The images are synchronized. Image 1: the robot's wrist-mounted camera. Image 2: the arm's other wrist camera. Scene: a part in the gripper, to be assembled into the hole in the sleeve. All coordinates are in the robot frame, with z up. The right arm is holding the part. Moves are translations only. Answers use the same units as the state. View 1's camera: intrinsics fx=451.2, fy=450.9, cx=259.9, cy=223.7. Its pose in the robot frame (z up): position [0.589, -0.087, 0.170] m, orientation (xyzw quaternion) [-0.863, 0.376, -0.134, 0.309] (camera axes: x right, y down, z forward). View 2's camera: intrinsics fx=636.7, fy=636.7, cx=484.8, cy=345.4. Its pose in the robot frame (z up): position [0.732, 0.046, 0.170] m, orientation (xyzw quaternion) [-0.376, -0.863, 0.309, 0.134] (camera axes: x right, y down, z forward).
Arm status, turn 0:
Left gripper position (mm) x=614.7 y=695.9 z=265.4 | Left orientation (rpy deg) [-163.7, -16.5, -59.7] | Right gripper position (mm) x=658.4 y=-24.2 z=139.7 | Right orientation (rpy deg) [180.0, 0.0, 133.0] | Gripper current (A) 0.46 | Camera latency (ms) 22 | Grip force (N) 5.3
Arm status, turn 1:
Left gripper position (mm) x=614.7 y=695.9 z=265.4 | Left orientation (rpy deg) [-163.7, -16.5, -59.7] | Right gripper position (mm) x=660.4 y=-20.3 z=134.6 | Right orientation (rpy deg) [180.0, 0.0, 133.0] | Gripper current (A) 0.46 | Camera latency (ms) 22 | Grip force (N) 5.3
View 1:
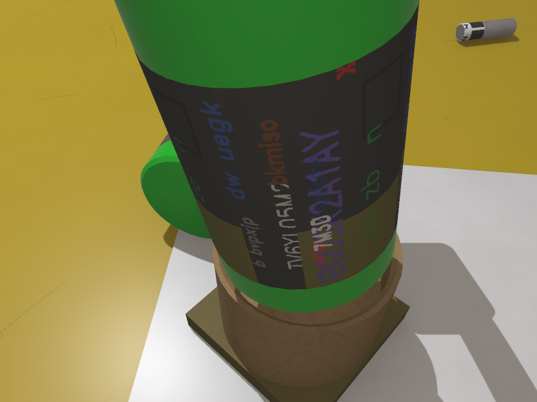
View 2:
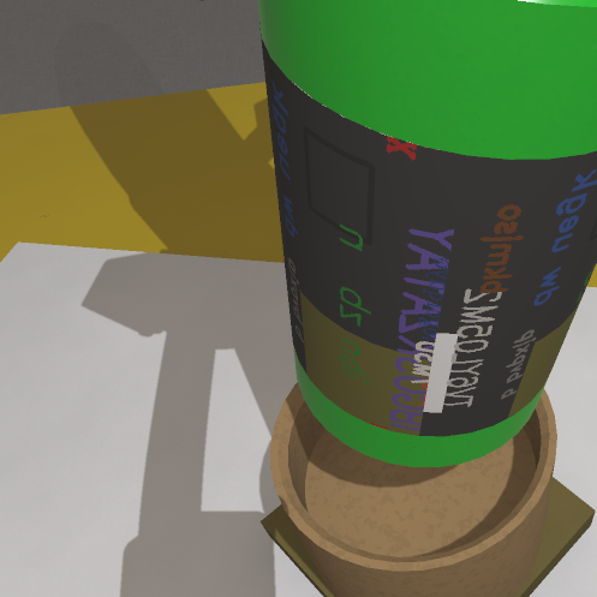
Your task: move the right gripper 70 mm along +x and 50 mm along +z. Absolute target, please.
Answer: x=730.4 y=-20.3 z=184.6
